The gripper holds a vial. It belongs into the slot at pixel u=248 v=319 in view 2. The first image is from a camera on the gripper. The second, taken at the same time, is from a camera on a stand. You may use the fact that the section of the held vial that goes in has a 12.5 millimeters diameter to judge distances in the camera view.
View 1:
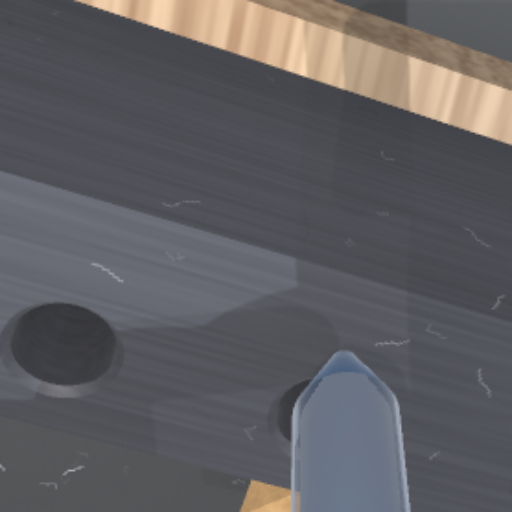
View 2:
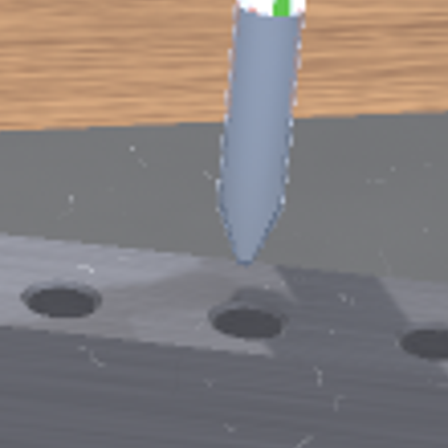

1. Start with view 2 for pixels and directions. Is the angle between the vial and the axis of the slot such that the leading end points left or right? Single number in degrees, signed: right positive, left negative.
-1
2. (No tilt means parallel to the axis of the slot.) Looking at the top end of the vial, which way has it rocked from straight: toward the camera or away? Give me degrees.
Away from the camera, 6°
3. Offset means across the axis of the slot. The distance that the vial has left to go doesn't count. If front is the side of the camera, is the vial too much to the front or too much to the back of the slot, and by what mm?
Too much to the back, 14 mm.
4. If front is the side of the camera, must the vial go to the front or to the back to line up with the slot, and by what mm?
To the front, 14 mm.
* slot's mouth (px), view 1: (325, 421)
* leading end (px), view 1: (343, 361)
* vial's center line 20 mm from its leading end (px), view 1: (348, 465)
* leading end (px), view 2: (244, 262)
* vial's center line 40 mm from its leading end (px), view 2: (265, 49)
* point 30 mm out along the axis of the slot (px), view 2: (260, 167)
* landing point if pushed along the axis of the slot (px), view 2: (242, 284)
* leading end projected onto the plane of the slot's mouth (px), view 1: (344, 338)
